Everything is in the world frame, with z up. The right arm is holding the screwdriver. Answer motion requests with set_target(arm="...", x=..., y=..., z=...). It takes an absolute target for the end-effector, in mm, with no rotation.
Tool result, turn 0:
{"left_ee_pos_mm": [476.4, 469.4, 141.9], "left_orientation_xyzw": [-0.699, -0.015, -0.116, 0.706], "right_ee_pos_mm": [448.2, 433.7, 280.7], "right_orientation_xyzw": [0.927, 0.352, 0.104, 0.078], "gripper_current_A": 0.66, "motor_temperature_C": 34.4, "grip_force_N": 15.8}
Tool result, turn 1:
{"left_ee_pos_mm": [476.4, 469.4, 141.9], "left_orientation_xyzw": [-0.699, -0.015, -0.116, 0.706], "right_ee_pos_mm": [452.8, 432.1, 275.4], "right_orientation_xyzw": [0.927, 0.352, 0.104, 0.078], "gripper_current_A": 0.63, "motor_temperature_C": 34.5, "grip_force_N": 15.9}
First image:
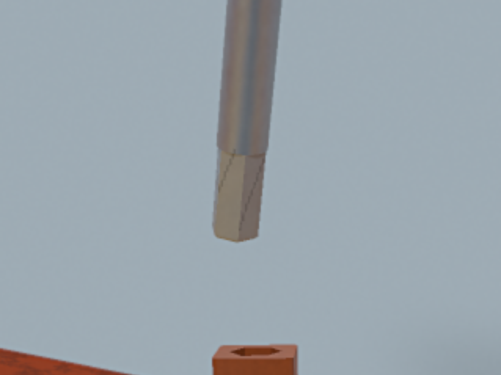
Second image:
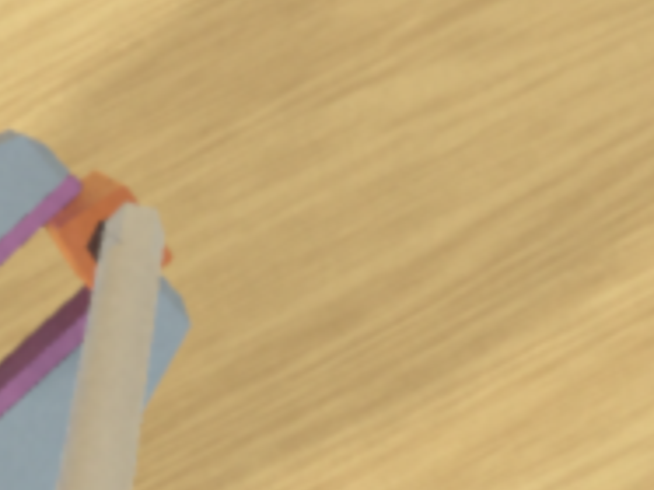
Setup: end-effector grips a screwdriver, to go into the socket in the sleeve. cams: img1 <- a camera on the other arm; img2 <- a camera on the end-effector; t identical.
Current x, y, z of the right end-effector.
[452.8, 432.1, 275.4]
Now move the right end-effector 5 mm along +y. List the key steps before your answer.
Now at [452.8, 432.1, 275.4]
Move by [0.0, 5.0, 0.0]
x: 452.8 + 0.0 = 452.8
y: 432.1 + 5.0 = 437.1
z: 275.4 + 0.0 = 275.4
Answer: set_target(arm="right", x=452.8, y=437.1, z=275.4)
